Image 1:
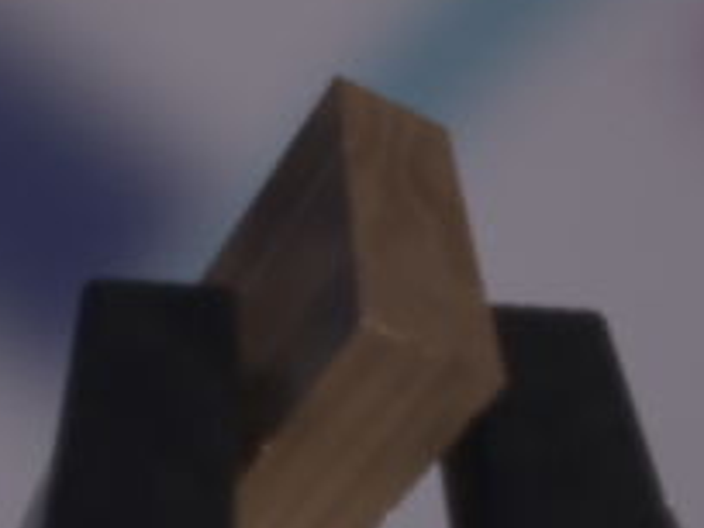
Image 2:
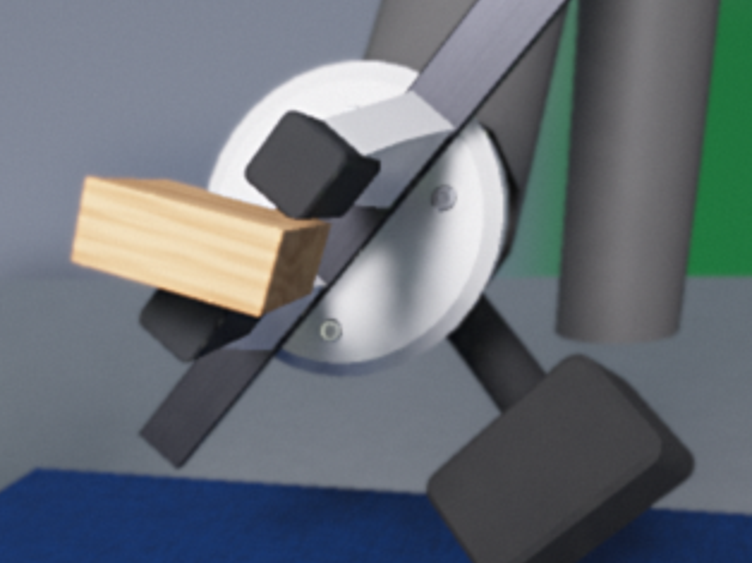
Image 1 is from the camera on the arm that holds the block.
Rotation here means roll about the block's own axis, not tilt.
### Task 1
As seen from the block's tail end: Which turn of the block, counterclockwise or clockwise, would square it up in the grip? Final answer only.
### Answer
Counterclockwise
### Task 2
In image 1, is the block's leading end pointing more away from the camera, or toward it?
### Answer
Away
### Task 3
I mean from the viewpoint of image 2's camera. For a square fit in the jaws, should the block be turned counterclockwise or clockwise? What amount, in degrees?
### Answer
Clockwise, 24°
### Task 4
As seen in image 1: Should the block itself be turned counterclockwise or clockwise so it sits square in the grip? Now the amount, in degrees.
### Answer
Counterclockwise, 24°
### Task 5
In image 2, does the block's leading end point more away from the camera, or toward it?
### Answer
Toward
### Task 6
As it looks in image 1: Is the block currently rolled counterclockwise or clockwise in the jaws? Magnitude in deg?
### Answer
Clockwise, 24°
